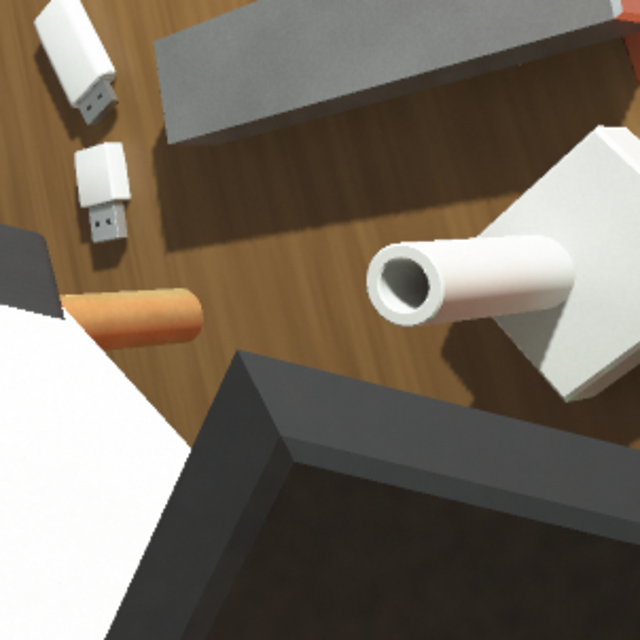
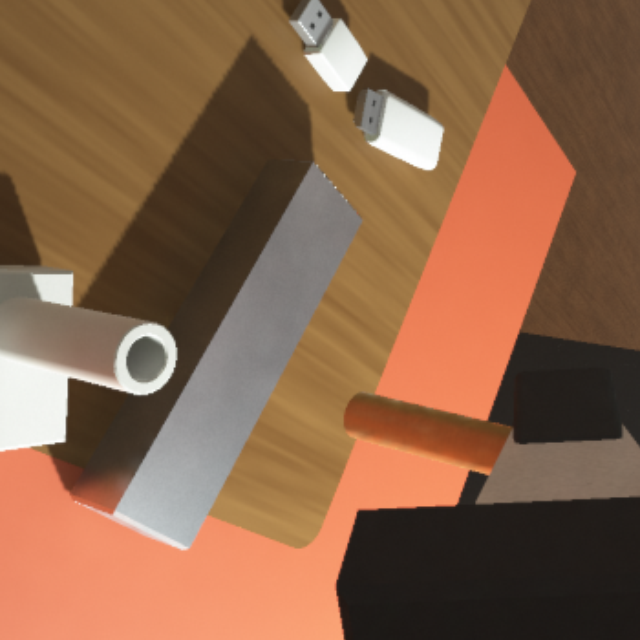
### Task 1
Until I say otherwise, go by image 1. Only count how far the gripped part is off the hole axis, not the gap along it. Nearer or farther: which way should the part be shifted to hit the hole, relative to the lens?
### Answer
Farther

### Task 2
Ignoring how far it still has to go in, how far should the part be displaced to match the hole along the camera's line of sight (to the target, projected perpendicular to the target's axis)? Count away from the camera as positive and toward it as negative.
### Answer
+1.9 mm

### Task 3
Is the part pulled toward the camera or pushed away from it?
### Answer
pulled

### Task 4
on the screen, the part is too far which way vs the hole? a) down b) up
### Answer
a

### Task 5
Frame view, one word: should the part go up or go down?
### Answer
up
